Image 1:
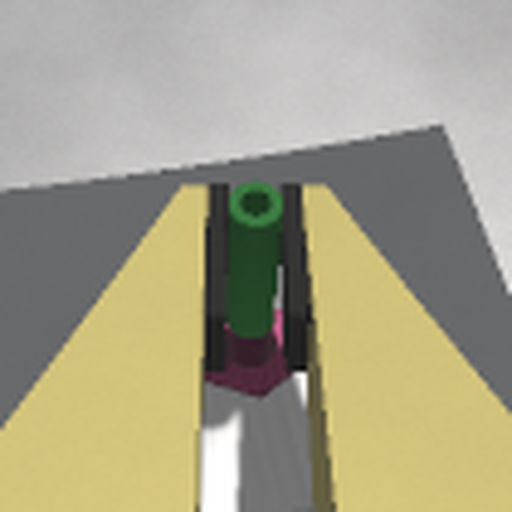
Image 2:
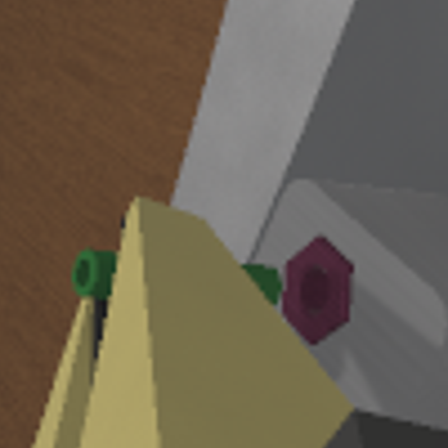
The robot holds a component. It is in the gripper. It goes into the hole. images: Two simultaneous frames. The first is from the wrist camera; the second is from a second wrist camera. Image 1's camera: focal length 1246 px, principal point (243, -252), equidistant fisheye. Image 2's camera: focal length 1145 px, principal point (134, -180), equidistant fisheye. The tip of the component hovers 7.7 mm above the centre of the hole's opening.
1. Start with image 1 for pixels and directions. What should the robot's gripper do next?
It's lined up and straight, so push it straight in.

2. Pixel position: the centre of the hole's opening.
(249, 344)

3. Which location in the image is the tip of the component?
(250, 318)

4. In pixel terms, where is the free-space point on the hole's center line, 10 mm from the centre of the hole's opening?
(251, 310)

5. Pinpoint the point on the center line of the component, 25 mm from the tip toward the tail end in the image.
(255, 218)

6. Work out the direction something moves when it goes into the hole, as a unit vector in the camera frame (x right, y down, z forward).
[-0.02, 0.81, 0.58]

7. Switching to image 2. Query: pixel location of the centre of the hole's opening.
(311, 290)

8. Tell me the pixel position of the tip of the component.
(267, 288)

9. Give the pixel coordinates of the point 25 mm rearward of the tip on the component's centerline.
(107, 275)

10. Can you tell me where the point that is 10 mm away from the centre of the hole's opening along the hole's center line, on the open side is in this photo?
(254, 287)

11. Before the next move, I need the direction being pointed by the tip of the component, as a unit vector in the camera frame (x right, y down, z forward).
[0.86, 0.27, 0.44]

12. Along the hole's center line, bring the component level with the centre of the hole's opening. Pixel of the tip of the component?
(311, 290)

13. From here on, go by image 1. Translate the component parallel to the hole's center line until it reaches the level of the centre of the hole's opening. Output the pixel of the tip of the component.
(249, 344)
